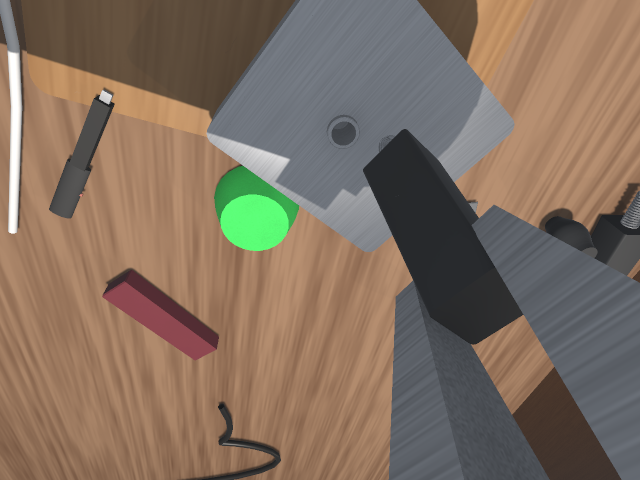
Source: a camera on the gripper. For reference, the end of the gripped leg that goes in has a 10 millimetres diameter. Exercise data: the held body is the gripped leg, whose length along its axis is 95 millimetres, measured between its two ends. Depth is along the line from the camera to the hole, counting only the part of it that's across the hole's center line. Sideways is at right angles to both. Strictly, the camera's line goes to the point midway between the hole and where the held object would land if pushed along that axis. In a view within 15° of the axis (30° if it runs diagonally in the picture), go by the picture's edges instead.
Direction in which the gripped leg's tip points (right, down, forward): [-0.07, -0.59, 0.81]
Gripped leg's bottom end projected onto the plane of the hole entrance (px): [384, 137]

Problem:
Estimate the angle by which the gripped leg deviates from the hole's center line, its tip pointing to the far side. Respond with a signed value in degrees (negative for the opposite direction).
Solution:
0
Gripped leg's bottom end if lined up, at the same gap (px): [346, 142]
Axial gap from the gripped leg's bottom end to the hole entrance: 10.2 mm
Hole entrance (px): [343, 133]
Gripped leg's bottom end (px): [389, 145]
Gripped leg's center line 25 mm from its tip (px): [404, 171]

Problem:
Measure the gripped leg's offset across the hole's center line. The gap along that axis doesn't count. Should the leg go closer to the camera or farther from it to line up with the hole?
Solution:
Closer

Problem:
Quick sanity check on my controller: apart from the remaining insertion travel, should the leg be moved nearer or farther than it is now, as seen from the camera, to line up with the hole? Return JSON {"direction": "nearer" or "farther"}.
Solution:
{"direction": "nearer"}
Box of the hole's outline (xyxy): [331, 121, 355, 145]
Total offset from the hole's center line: 18.5 mm
